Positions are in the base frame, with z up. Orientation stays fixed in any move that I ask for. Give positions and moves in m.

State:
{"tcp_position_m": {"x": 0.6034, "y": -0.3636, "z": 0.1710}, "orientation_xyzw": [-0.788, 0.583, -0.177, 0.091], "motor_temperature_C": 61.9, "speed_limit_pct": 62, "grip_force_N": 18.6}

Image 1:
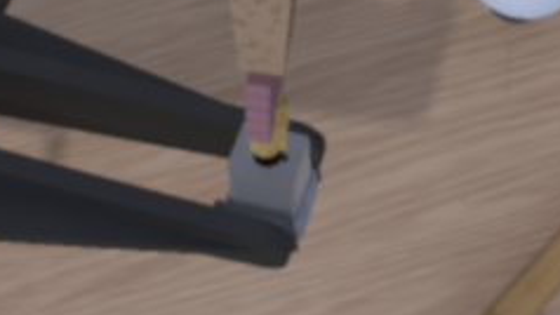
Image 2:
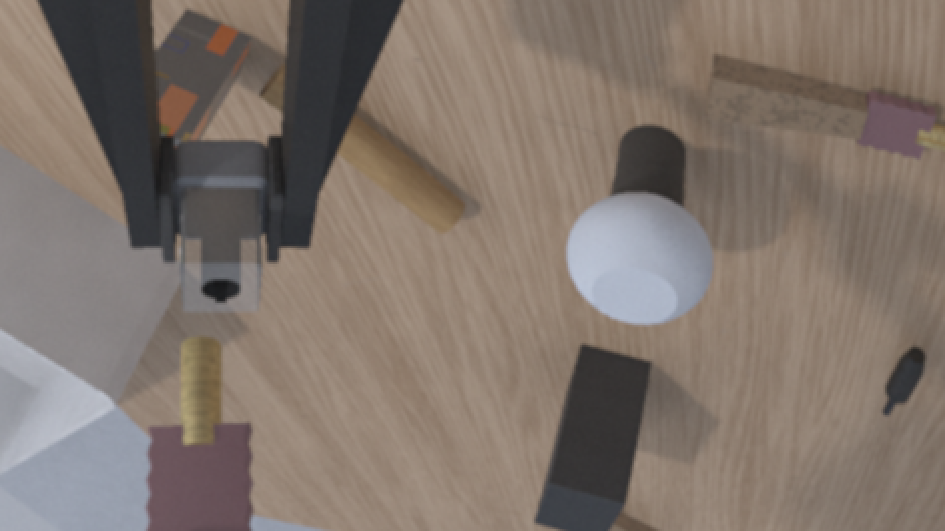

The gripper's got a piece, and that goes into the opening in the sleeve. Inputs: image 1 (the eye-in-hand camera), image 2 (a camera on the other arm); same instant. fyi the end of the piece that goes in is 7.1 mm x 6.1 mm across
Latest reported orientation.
[-0.788, 0.583, -0.177, 0.091]

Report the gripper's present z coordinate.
0.1710
